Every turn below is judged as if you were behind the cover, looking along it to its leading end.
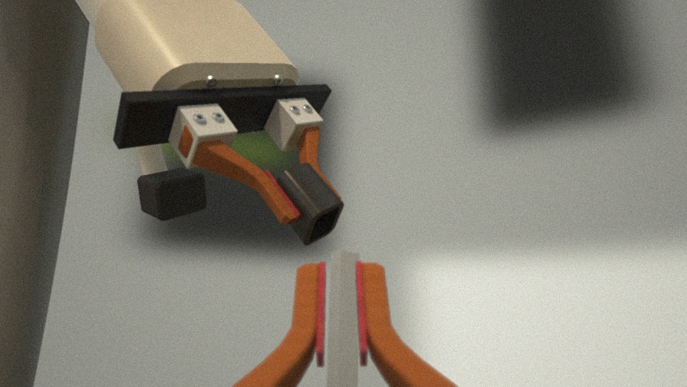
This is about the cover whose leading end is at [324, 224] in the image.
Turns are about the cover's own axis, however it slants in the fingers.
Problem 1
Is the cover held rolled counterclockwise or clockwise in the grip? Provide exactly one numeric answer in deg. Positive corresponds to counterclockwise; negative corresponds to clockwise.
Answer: -14
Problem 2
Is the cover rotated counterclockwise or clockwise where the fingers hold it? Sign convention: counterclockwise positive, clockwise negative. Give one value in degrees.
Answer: -14
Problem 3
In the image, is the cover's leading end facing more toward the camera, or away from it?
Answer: toward
